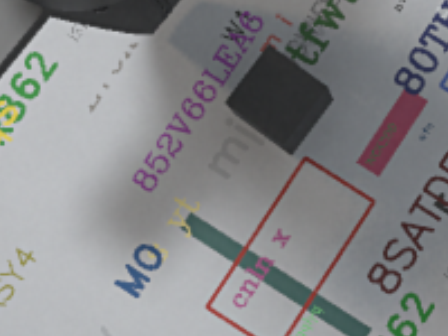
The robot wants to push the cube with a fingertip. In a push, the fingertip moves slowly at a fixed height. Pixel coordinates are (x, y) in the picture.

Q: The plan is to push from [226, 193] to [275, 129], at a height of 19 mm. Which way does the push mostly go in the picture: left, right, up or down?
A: up

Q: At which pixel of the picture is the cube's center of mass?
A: [280, 101]

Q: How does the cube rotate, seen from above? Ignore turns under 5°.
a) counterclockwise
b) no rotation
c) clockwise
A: a
